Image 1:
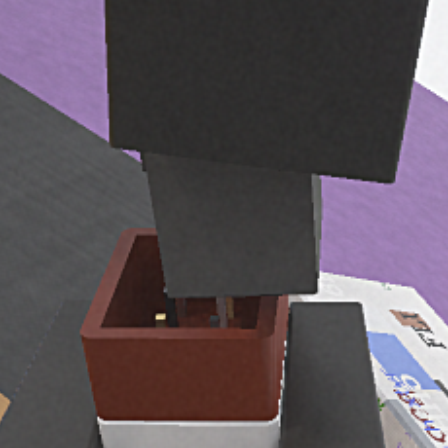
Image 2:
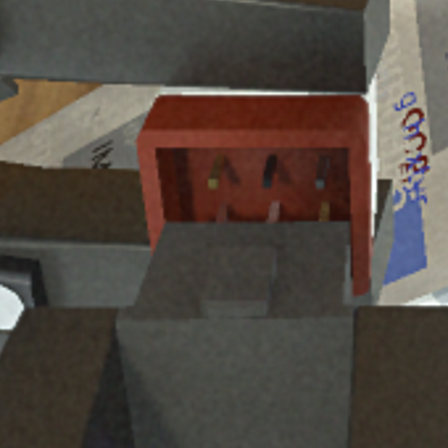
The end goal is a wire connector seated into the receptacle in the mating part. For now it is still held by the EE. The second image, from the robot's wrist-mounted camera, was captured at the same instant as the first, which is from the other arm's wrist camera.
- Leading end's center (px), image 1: (251, 253)
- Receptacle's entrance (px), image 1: (191, 278)
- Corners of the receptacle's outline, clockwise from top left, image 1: (136, 234), (269, 235), (256, 328), (99, 327)
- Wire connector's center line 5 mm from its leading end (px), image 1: (245, 193)
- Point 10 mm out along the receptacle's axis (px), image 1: (178, 158)
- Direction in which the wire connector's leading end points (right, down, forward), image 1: [0.03, 0.80, 0.60]
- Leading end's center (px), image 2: (262, 284)
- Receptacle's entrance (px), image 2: (257, 216)
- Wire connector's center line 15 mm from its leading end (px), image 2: (244, 380)
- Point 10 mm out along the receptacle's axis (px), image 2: (243, 277)
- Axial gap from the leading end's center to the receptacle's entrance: 2.1 mm
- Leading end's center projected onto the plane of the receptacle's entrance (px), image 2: (265, 271)
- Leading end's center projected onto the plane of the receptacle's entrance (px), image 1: (252, 277)
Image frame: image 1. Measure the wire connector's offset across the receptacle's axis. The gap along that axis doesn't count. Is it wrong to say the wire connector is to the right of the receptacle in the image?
No
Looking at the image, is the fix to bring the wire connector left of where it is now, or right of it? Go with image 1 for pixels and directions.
The fix is to bring it left.
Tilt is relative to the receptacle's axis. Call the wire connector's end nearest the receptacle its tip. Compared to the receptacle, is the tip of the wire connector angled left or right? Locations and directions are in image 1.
Right.
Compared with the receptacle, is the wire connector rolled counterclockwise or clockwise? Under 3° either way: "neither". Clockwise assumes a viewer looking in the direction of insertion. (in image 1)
neither
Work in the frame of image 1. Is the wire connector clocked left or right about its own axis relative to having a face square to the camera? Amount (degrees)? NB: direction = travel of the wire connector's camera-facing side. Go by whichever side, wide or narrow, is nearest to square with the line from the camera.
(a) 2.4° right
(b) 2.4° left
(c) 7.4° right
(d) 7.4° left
d
